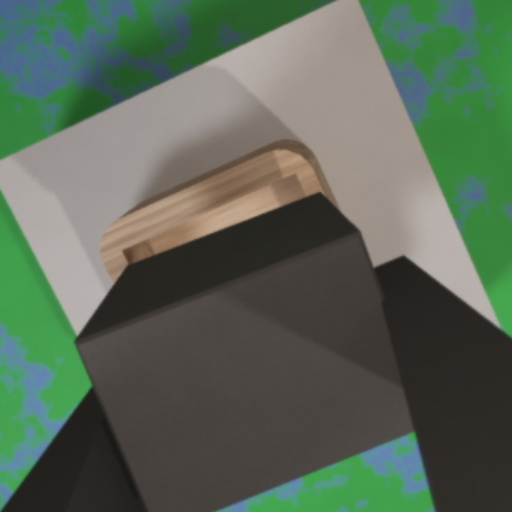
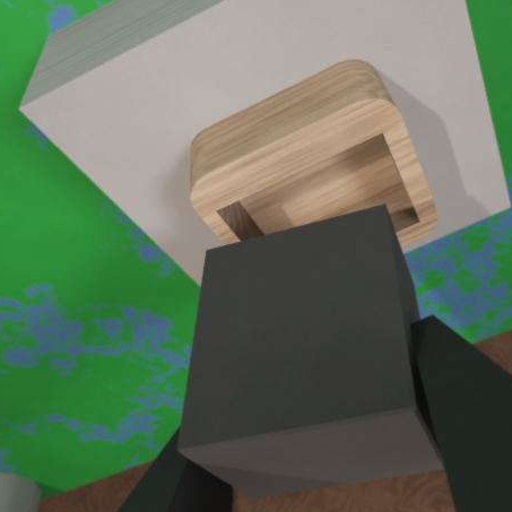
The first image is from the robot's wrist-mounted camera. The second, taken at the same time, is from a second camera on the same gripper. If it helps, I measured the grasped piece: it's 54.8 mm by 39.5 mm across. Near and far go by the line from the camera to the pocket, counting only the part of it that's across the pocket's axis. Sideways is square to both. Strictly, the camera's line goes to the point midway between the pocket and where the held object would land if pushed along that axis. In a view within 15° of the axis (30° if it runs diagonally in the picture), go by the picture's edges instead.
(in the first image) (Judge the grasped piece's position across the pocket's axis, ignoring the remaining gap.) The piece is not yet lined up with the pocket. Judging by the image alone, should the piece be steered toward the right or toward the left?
Toward the left

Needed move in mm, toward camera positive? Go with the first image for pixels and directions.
-4.1 mm

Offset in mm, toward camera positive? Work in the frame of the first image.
4.1 mm

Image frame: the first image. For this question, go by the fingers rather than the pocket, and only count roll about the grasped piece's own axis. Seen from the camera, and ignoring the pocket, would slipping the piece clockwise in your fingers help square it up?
No

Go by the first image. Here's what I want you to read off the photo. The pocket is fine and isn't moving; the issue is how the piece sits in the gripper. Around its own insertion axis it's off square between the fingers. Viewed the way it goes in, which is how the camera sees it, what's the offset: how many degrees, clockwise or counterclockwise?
4 degrees clockwise

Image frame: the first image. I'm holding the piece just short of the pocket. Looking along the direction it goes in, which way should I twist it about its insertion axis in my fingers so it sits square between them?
Counterclockwise

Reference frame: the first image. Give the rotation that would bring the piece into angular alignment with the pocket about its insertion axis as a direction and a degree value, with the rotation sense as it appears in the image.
anticlockwise 4 deg

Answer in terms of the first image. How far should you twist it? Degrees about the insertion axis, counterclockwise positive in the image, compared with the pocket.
+4

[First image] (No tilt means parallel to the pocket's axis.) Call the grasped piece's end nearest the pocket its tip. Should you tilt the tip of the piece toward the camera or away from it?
toward

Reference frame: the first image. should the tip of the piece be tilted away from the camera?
no

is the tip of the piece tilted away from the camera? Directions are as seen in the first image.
yes

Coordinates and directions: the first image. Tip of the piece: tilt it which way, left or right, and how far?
6° to the right
